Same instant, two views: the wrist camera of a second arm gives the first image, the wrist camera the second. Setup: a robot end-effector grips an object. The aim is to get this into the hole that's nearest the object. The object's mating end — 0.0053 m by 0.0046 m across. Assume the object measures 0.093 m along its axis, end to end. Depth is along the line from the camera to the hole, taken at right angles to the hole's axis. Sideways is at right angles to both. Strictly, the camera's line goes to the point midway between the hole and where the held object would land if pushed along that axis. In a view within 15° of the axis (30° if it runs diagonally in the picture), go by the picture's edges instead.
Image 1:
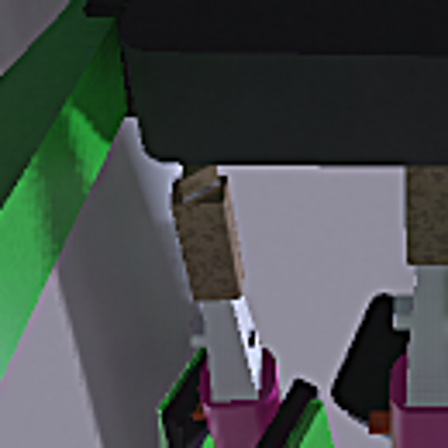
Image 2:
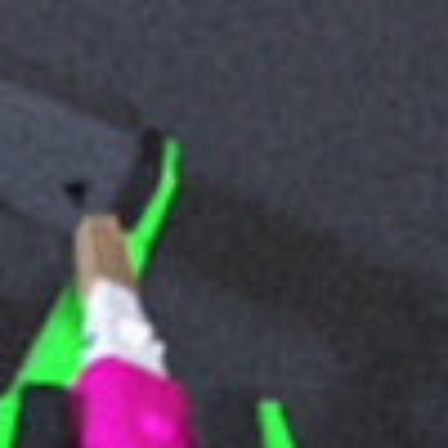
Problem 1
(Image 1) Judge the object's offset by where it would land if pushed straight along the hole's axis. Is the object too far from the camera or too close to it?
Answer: Too far from the camera, by 2 mm.
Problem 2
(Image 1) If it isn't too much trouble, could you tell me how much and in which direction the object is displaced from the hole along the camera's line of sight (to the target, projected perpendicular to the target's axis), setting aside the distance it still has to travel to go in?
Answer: 2 mm away from the camera
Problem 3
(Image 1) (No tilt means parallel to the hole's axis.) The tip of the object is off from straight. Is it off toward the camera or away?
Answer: toward
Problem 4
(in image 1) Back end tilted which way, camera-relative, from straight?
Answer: Away from the camera.
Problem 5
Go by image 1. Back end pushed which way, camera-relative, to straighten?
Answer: Toward the camera.
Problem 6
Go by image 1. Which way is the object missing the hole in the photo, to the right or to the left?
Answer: It's missing it to the left.
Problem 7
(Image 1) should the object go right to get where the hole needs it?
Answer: yes
